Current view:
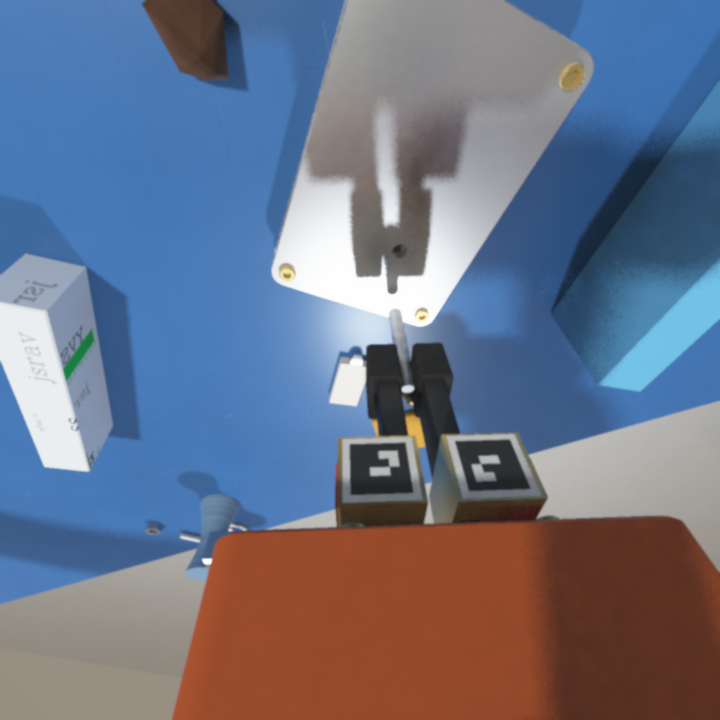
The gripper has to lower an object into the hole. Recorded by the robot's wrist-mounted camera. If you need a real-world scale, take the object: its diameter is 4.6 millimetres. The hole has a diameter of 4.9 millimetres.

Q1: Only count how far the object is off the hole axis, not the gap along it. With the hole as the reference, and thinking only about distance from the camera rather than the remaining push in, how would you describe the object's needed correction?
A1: Closer to the camera
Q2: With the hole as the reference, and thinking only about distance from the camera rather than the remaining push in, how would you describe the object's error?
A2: Further from the camera than the target
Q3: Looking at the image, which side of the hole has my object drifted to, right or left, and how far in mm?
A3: Left, 6 mm
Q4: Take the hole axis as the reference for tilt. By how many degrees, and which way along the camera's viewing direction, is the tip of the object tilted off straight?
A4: 8° toward the camera
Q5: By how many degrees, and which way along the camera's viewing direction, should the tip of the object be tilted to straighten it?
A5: 8° away from the camera
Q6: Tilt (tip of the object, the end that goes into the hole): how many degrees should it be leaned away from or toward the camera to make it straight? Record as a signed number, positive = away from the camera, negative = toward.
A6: 8°
